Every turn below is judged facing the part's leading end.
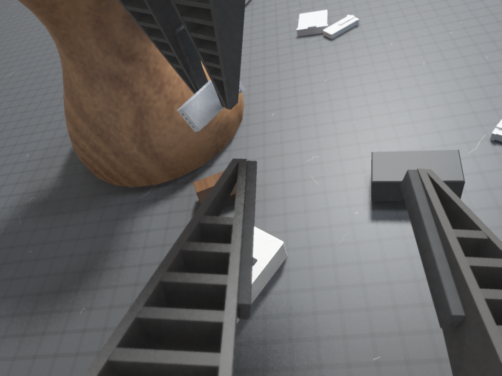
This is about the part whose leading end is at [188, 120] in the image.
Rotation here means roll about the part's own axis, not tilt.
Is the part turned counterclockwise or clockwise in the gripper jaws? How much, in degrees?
30 deg counterclockwise
